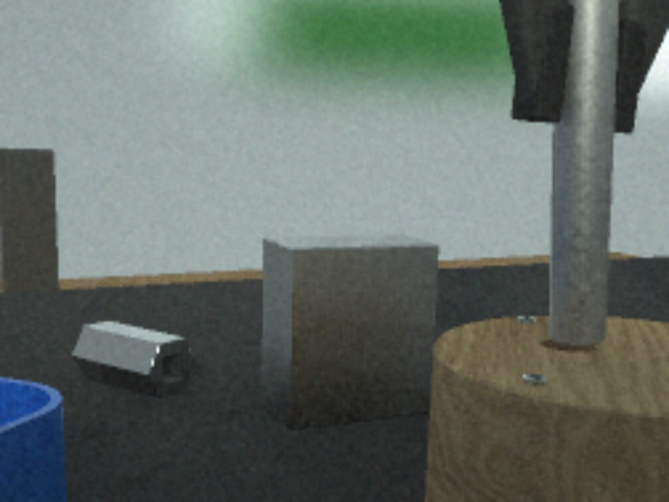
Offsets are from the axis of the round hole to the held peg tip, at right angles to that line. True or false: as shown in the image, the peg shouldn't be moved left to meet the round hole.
False

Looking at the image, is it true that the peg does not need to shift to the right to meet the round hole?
Yes

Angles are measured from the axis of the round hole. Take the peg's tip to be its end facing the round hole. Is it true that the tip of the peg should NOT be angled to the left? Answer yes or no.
no

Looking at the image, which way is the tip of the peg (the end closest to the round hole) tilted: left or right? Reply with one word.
right

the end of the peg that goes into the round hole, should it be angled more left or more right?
left

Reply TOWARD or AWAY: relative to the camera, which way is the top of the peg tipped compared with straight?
TOWARD

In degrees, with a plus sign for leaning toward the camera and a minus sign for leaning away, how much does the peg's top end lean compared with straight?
+4.1°
